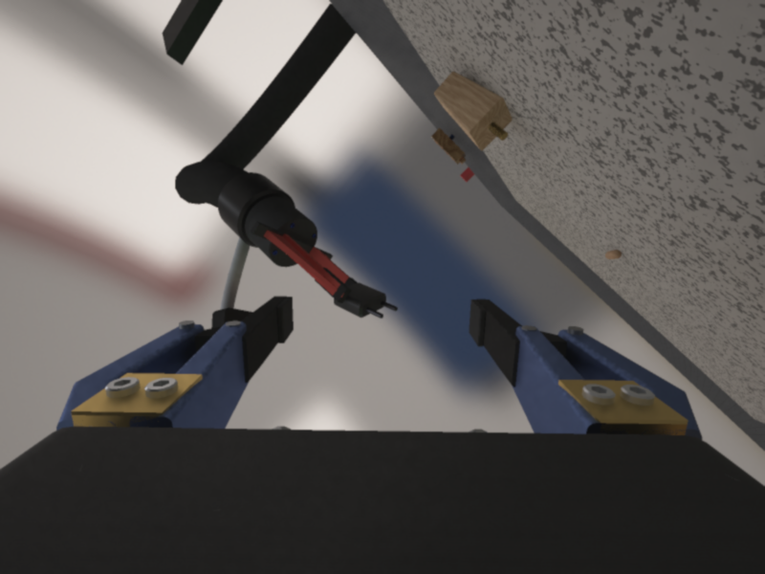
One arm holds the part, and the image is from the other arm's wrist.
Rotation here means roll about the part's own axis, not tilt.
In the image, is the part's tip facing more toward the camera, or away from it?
toward
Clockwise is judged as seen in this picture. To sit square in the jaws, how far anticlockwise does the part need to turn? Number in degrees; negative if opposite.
-29
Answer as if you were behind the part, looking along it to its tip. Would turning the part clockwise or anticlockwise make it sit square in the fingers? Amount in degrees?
anticlockwise, 29°
